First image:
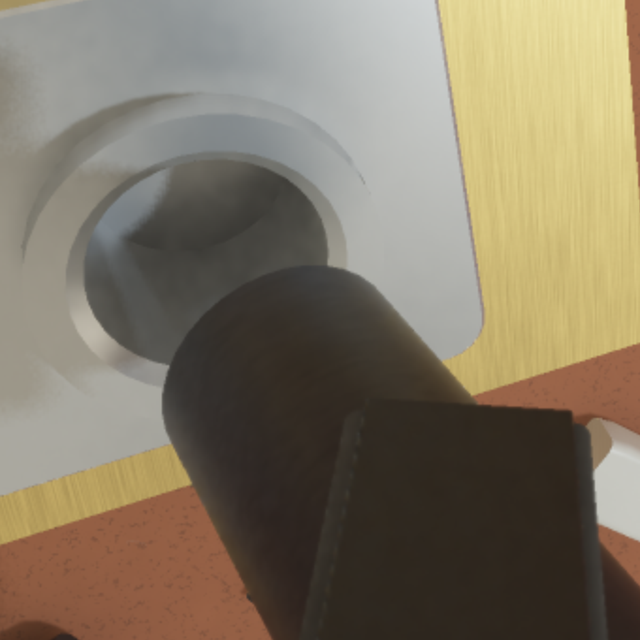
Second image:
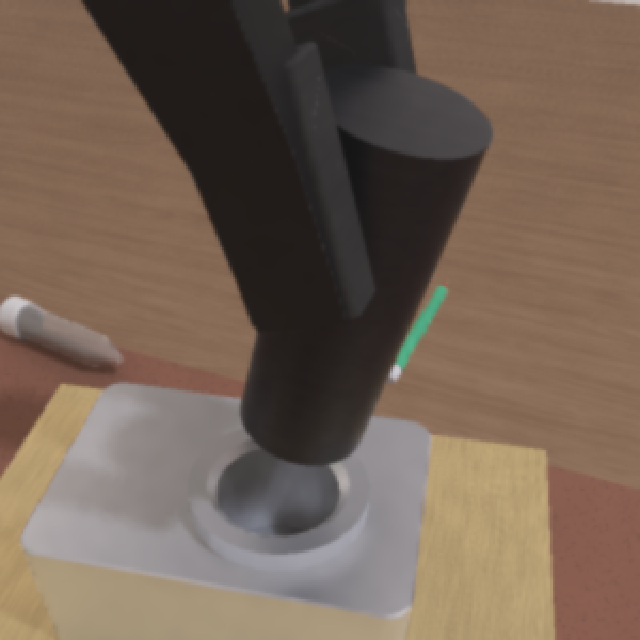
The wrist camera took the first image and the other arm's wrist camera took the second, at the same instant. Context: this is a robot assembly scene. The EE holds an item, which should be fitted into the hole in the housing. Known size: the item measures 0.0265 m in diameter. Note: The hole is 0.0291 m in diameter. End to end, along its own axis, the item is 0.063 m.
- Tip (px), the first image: (285, 375)
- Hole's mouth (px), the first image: (211, 275)
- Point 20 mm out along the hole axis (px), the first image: (233, 372)
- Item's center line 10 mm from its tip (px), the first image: (322, 429)
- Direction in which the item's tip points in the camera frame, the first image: [-0.52, -0.37, 0.77]
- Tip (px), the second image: (302, 417)
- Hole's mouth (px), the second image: (278, 483)
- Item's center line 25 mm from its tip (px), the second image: (333, 322)
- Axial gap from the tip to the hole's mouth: 22 mm
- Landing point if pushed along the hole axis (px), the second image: (299, 489)
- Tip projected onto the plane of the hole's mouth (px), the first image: (256, 270)

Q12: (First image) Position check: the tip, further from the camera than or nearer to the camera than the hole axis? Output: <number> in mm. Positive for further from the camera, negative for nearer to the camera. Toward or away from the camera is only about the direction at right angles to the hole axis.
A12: 1

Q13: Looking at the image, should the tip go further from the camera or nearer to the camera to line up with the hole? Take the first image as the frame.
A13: Nearer

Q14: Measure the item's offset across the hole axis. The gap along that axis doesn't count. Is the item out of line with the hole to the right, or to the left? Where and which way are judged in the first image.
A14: right

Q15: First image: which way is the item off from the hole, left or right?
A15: right

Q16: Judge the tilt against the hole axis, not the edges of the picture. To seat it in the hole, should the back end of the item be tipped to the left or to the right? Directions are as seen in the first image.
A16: left

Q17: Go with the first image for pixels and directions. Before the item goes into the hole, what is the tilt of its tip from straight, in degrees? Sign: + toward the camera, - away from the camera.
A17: +2.1°

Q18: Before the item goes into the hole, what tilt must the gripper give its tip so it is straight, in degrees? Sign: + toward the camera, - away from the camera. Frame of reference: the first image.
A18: -2.1°
